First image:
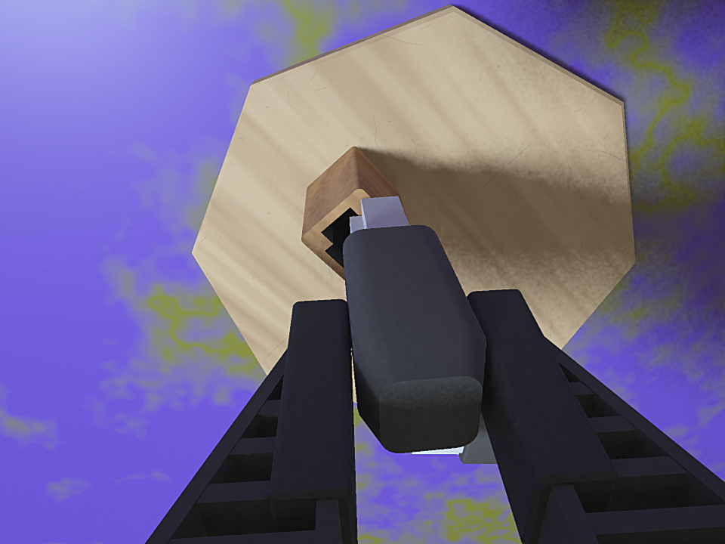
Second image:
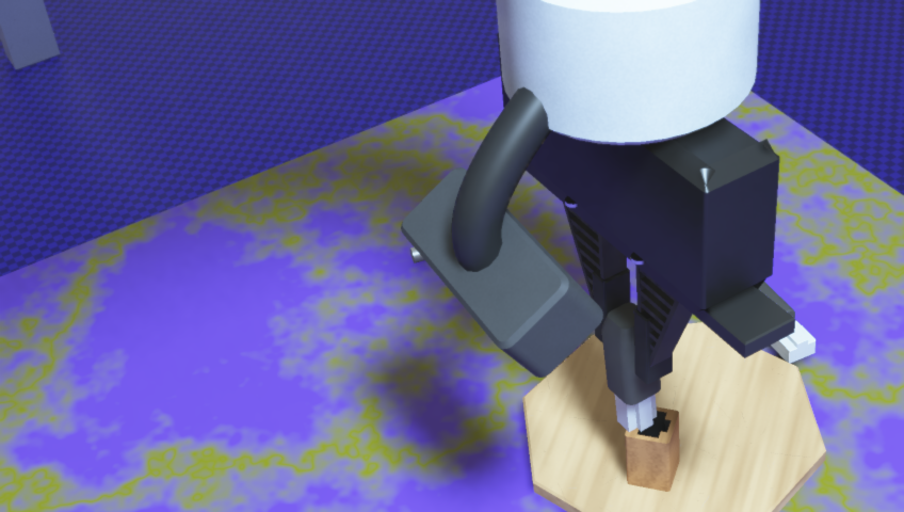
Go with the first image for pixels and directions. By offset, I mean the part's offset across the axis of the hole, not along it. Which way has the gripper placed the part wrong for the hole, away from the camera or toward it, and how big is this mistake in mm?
Toward the camera, 3 mm.
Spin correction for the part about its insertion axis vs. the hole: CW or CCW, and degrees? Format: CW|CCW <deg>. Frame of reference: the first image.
CCW 39.4
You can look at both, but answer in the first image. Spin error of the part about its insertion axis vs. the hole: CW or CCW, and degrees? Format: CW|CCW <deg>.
CW 39.4
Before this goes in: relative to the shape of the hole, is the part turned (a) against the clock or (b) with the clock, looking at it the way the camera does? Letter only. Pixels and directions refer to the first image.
b
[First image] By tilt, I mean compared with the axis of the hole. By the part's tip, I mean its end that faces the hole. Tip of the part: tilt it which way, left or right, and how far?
1.9° to the right
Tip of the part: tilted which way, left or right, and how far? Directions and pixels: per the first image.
1.9° to the left
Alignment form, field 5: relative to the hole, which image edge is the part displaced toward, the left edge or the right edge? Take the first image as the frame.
Right edge
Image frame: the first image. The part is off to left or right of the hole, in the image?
Right
